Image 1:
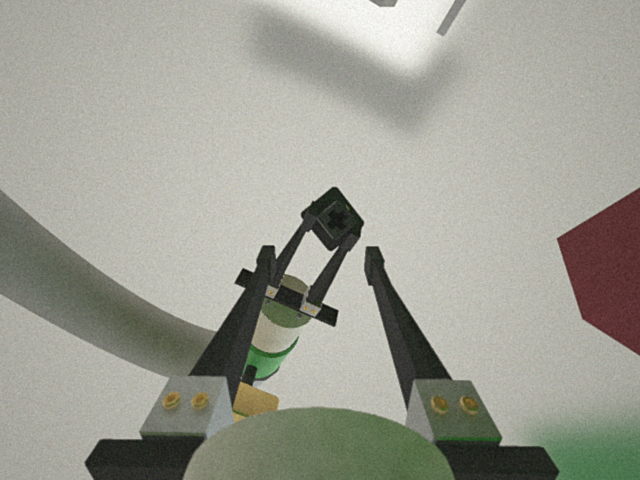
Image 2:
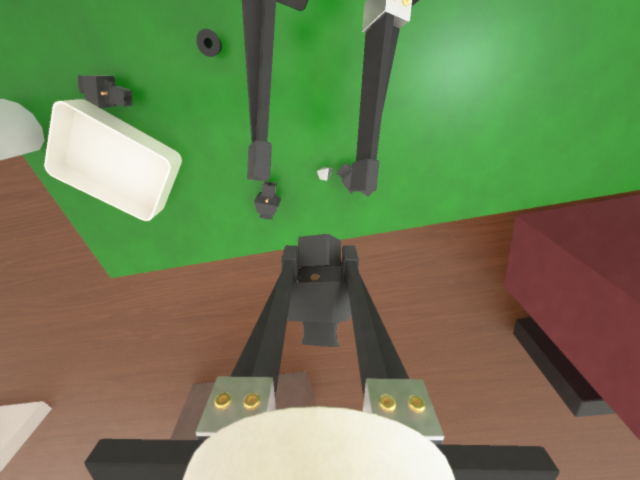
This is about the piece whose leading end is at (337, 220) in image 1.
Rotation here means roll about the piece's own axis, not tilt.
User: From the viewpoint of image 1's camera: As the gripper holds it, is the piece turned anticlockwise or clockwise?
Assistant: Clockwise
